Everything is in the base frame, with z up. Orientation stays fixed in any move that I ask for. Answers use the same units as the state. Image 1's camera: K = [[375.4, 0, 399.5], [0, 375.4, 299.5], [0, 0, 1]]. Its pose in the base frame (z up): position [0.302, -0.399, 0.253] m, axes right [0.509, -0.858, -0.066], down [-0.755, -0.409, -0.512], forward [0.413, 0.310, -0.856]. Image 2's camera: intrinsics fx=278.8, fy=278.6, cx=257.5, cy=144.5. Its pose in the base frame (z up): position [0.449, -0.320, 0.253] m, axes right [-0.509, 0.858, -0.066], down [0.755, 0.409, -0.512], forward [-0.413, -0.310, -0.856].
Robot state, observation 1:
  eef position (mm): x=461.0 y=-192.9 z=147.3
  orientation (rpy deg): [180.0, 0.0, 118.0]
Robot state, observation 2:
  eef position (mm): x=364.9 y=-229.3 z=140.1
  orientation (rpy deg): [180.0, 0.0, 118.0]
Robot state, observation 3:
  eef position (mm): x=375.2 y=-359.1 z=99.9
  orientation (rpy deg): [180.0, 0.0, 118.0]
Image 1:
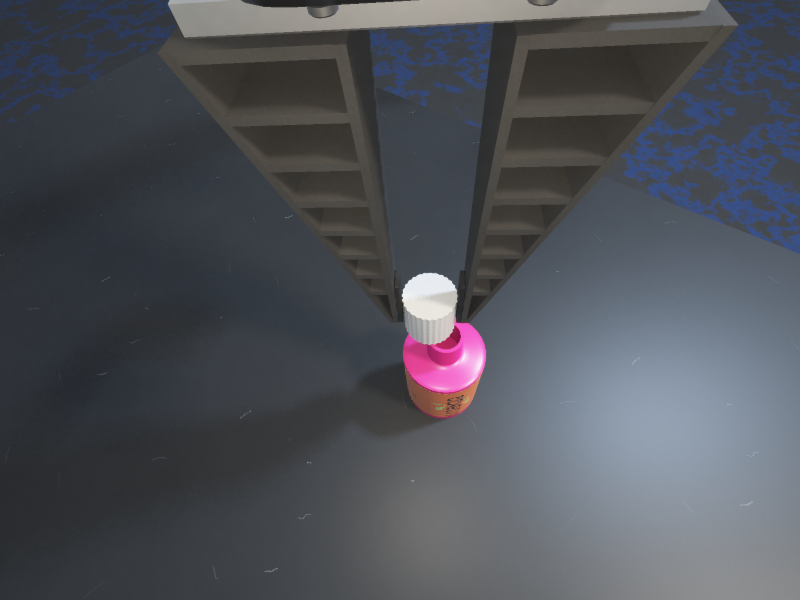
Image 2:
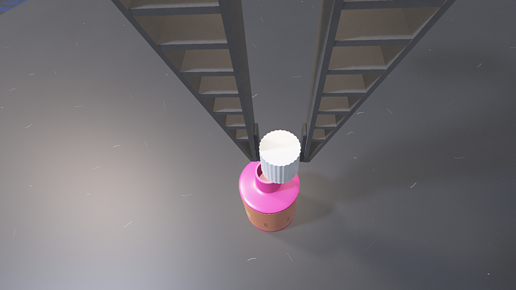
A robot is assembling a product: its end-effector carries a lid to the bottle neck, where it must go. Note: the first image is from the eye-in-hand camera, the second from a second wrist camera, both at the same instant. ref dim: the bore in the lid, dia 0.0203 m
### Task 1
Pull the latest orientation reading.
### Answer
[180.0, 0.0, 118.0]
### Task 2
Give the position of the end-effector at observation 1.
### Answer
x=461.0 y=-192.9 z=147.3
